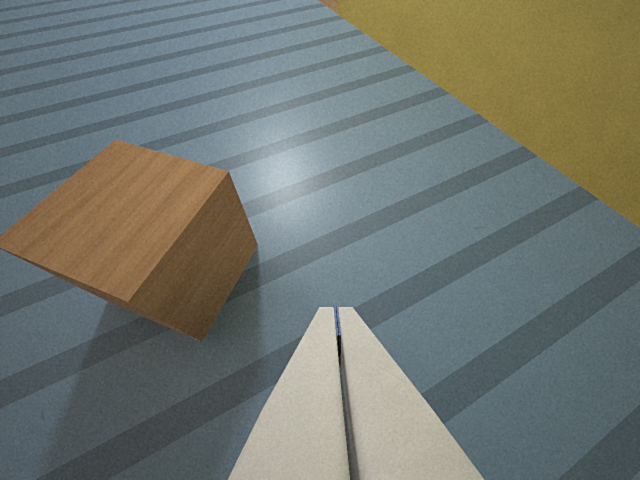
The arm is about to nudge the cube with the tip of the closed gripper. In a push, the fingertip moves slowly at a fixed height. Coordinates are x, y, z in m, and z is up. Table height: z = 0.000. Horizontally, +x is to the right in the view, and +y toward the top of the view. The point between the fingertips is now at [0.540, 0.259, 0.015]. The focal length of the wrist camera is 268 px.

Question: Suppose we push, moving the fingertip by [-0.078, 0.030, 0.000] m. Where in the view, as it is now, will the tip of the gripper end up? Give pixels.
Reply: [179, 258]

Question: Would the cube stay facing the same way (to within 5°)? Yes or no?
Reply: Yes

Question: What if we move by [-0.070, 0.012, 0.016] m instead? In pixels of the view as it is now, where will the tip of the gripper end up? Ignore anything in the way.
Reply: [166, 279]

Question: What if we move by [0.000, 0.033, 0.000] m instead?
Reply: [333, 253]
